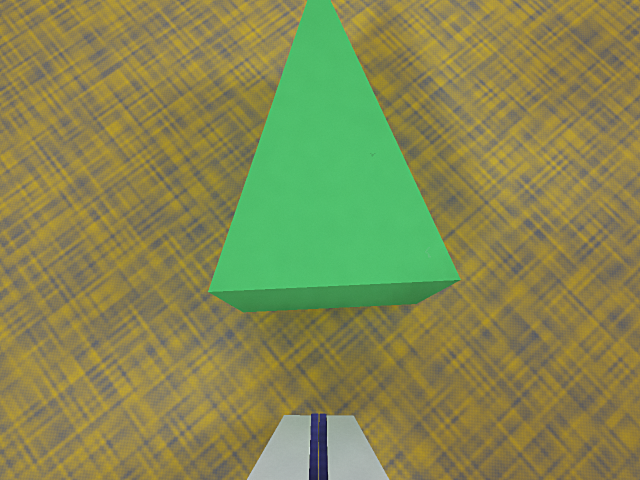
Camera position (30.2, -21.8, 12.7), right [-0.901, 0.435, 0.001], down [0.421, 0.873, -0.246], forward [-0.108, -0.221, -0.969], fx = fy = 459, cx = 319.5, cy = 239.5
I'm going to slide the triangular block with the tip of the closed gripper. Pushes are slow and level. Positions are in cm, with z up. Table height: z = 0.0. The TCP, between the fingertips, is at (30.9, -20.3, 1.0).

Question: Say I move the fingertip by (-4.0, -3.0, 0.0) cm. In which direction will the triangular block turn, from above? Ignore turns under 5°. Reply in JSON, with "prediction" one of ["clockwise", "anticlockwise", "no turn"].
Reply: {"prediction": "anticlockwise"}

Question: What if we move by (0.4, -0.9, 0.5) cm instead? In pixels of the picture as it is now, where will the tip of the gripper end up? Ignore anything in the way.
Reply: (288, 399)
